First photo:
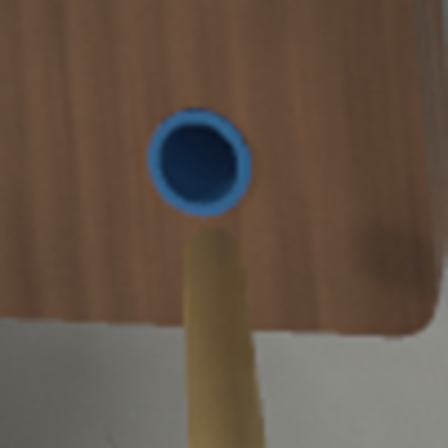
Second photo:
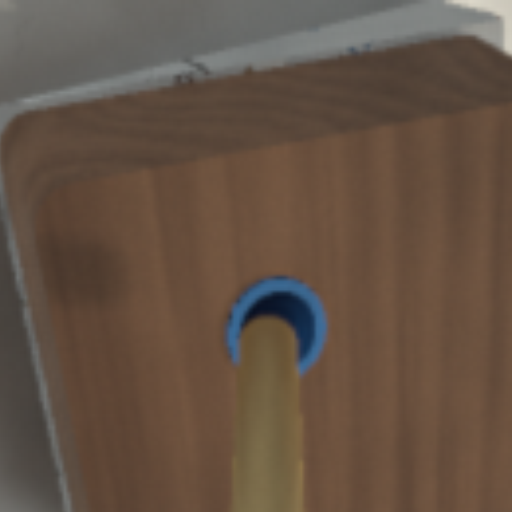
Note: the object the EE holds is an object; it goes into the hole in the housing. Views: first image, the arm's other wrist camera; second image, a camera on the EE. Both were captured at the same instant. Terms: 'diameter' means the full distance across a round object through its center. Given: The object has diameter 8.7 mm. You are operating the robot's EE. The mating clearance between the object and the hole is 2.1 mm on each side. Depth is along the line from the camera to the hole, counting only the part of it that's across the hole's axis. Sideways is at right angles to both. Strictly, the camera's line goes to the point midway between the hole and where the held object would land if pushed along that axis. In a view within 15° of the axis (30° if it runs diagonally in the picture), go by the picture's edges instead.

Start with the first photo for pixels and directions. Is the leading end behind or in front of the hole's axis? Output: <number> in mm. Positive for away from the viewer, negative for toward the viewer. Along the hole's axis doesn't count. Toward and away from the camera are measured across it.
1
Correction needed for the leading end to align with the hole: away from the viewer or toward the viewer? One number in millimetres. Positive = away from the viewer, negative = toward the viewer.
-1
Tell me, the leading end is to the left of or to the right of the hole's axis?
Right
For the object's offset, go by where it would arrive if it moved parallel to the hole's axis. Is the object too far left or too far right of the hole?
right
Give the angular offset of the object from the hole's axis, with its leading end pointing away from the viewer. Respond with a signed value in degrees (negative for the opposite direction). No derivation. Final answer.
8
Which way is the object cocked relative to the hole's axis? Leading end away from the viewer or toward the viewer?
Away
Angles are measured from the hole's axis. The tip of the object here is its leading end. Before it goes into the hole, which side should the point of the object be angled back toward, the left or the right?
It should be angled back toward the right.
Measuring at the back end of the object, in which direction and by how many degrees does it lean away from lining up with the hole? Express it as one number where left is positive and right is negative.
-14°
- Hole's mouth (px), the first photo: [198, 163]
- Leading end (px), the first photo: [213, 258]
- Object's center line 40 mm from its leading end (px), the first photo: [225, 419]
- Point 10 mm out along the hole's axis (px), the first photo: [181, 189]
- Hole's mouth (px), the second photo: [277, 333]
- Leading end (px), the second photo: [267, 347]
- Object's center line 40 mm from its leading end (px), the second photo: [267, 470]
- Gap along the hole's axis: 19 mm
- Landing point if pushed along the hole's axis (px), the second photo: [235, 302]
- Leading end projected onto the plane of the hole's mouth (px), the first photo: [242, 203]
